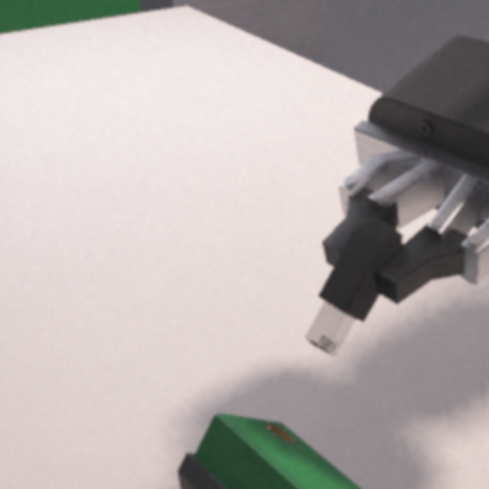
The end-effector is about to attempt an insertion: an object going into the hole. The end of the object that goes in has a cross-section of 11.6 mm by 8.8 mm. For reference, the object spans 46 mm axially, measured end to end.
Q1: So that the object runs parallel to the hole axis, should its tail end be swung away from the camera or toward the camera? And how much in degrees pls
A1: 0°
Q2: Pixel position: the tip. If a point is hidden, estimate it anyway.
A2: (319, 347)
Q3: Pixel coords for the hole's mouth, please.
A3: (281, 433)
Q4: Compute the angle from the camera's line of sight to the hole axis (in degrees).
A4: 74°
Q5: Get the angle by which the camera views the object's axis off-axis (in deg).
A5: 83°
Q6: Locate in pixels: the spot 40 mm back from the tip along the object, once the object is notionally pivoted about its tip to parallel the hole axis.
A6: (377, 243)
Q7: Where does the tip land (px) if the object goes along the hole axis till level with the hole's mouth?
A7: (272, 431)
